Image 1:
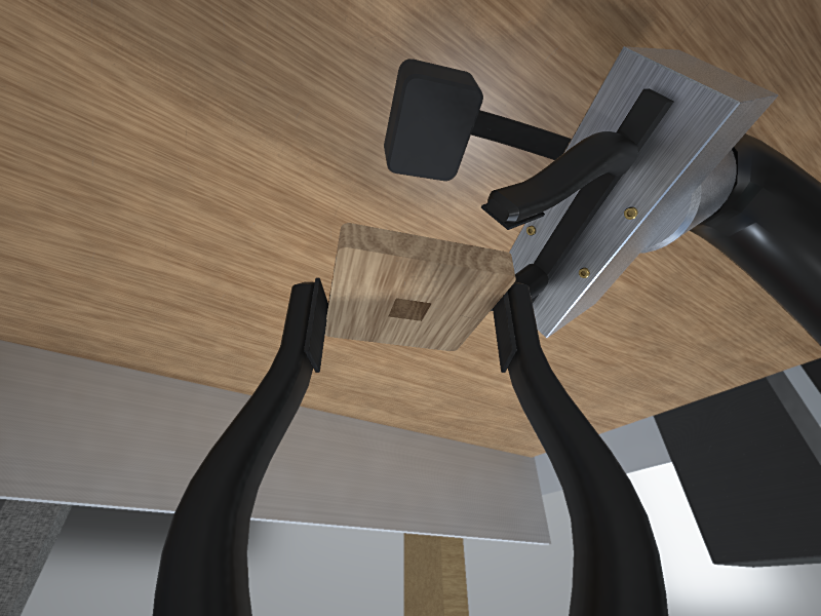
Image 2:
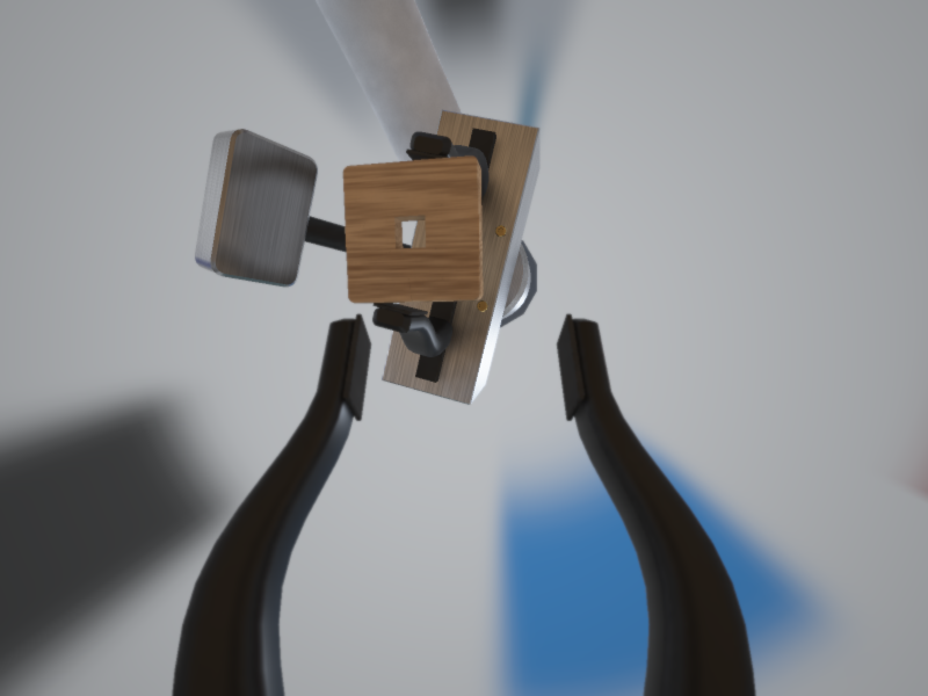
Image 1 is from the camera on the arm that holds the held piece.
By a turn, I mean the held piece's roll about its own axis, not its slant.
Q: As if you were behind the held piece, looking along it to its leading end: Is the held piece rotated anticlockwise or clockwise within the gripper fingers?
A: clockwise
